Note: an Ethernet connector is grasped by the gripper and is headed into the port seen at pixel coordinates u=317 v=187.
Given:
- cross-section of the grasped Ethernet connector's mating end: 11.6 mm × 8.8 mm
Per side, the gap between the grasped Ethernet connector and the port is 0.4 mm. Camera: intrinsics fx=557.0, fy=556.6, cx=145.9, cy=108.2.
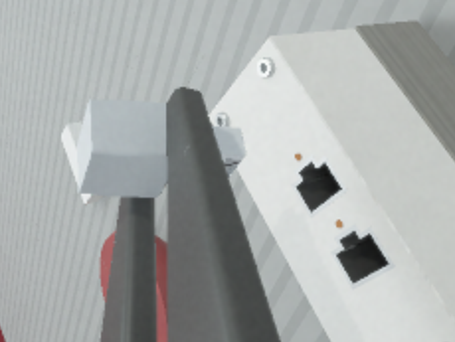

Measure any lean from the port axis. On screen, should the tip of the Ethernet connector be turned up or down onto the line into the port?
up
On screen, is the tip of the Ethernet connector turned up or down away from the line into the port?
down
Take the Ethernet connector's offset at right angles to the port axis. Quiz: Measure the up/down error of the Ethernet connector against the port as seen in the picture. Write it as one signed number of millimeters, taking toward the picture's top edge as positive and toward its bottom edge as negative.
+11.7 mm
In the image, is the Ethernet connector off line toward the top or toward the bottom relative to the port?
Toward the top
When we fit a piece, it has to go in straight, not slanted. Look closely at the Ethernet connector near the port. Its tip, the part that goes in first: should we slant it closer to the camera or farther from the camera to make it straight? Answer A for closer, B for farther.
B
